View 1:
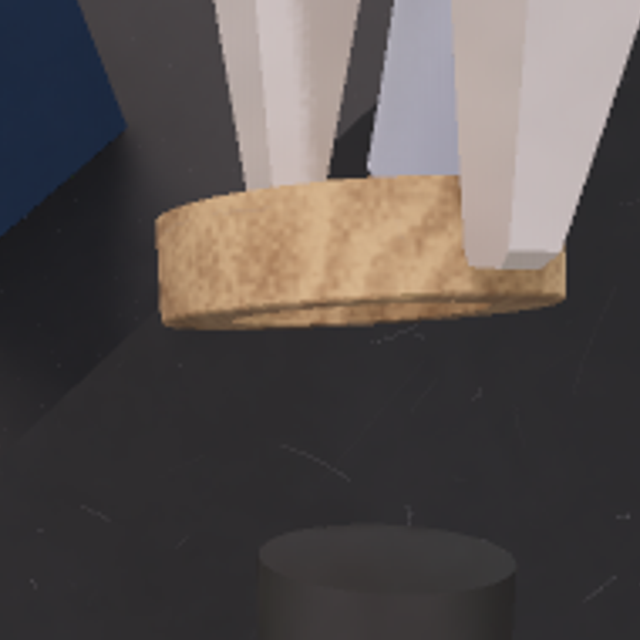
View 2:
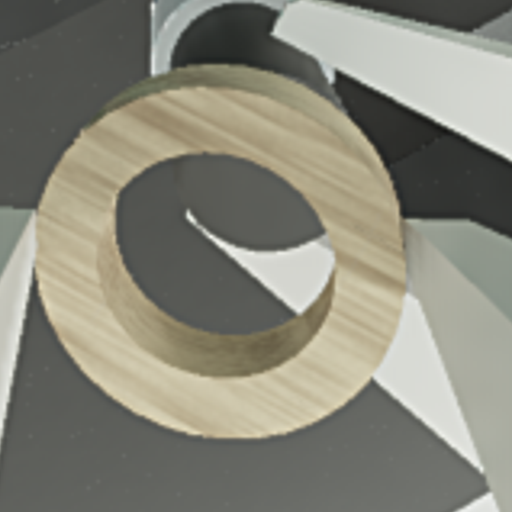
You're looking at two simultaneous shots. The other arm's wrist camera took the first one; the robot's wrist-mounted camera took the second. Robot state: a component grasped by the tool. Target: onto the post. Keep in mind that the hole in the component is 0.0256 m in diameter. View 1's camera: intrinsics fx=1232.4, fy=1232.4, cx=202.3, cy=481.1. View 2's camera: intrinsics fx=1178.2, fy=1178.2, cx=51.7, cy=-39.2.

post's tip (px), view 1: [385, 555]
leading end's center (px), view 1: [359, 314]
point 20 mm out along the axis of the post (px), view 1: [393, 353]
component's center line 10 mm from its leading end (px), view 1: [355, 213]
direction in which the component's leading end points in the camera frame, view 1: [0.05, 1.00, 0.07]
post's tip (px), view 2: [266, 164]
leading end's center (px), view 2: [223, 231]
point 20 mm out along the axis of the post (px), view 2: [282, 221]
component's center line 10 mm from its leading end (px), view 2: [213, 266]
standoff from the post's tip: 23.2 mm
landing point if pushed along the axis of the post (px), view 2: [213, 163]
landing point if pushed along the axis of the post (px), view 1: [352, 538]
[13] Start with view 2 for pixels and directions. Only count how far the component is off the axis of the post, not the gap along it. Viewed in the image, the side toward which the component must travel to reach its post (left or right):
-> Right
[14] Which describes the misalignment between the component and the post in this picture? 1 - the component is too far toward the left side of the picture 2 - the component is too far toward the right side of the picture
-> 1
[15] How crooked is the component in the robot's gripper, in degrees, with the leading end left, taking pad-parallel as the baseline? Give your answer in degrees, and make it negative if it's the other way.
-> -9
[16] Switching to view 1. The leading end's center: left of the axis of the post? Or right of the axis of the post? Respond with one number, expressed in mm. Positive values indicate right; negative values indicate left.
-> -3.4
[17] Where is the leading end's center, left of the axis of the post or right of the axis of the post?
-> left
